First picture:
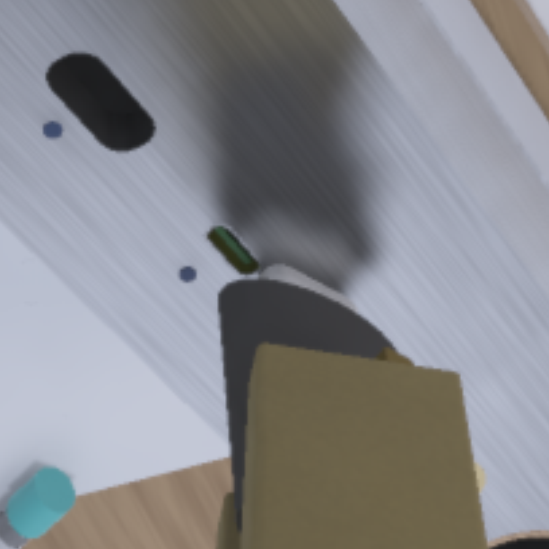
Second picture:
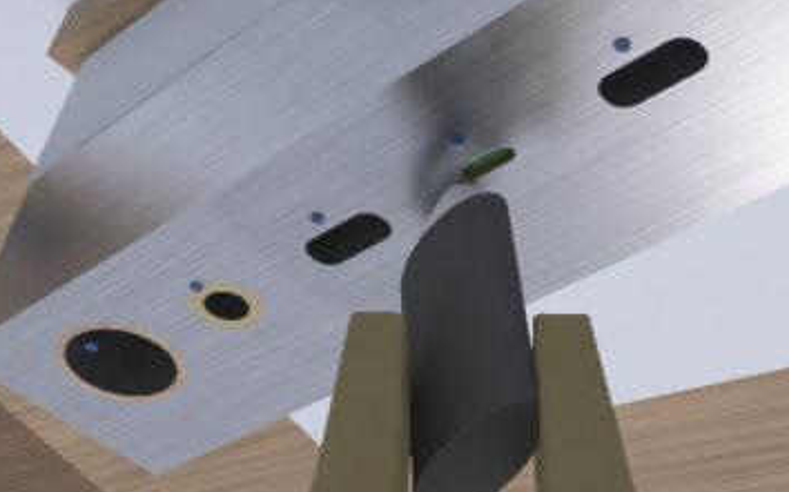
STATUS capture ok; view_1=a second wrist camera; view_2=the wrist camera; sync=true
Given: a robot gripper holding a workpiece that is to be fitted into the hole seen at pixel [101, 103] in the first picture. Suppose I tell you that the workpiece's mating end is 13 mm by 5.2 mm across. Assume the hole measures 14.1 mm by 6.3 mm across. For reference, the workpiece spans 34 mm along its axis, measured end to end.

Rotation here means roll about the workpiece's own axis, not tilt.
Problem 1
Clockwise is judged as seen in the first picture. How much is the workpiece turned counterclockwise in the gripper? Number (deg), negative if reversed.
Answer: -27

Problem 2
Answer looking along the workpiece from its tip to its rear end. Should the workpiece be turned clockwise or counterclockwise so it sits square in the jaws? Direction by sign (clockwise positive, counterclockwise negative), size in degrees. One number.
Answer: 27

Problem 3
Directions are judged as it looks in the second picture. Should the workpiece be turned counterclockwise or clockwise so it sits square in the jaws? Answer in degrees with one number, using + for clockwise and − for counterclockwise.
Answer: -27
